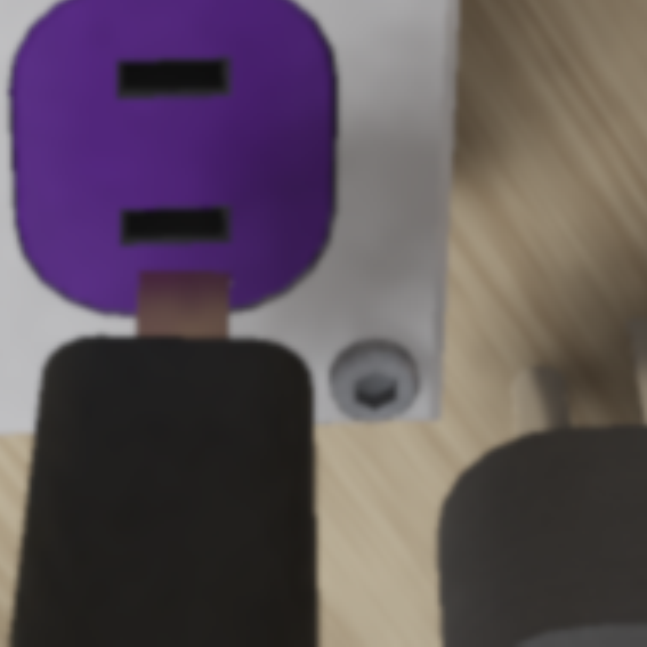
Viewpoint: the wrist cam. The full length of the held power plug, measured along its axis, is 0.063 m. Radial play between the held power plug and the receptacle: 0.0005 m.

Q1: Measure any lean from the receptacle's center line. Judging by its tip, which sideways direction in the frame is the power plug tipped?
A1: Right
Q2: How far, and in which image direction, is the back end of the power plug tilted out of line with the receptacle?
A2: 4° to the left
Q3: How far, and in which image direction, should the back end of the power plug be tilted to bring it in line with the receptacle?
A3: 4° to the right
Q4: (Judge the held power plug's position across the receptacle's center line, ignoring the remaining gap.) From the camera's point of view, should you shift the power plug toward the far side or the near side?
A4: The near side
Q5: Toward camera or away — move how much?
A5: 10 mm toward the camera.
